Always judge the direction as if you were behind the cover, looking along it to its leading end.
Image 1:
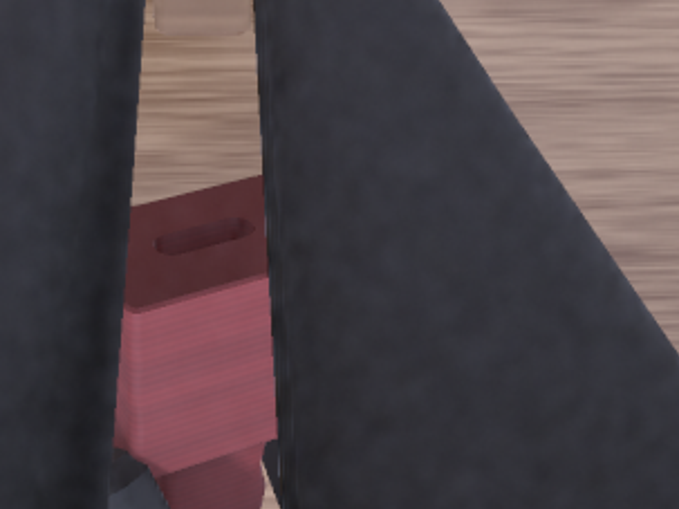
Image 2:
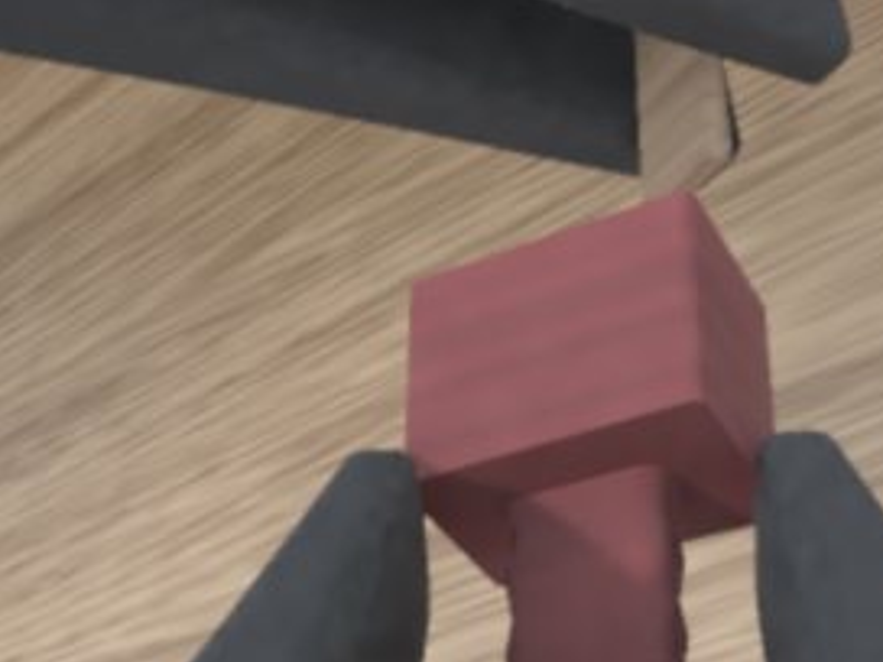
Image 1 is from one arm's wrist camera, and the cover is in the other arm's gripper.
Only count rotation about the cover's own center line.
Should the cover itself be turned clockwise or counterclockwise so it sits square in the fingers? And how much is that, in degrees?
clockwise, 23 deg
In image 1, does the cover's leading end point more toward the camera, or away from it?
toward
